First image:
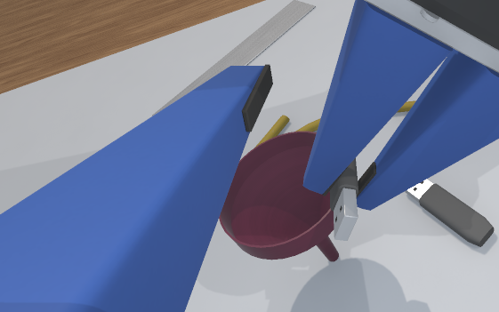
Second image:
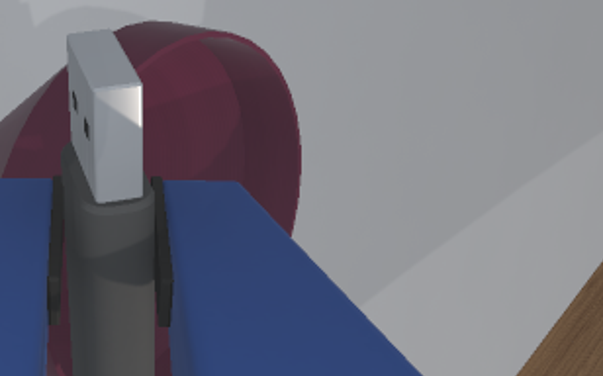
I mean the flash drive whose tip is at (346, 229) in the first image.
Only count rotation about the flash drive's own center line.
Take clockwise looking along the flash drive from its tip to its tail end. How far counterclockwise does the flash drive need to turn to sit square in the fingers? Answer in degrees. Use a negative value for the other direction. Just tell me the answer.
-12
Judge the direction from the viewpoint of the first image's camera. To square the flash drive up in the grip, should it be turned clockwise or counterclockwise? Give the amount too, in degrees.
Clockwise, 12 degrees
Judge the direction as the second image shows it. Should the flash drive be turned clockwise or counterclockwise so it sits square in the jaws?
Clockwise
